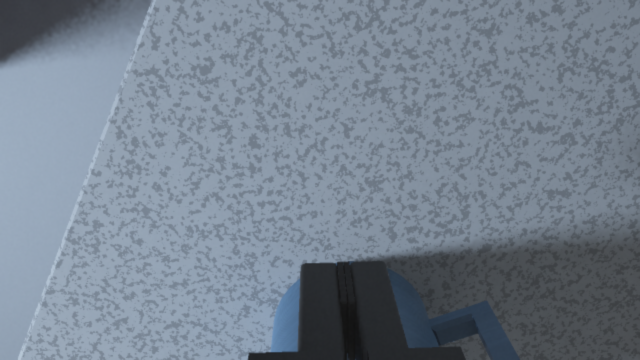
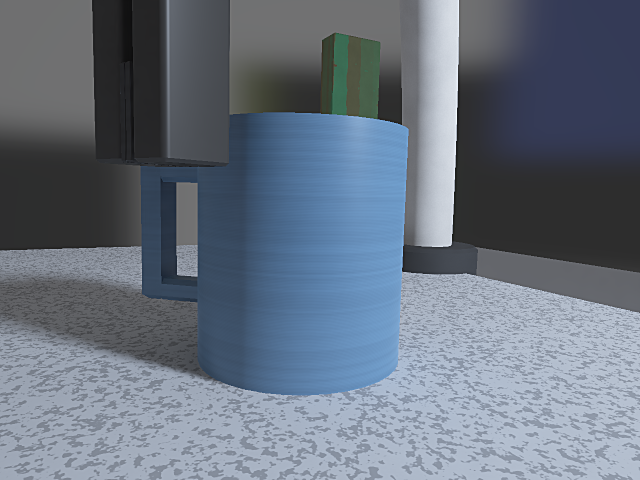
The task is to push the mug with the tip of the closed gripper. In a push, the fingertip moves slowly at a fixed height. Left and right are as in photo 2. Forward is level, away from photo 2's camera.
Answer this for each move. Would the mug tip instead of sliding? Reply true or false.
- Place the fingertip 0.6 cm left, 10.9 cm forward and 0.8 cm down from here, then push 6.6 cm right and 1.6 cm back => false
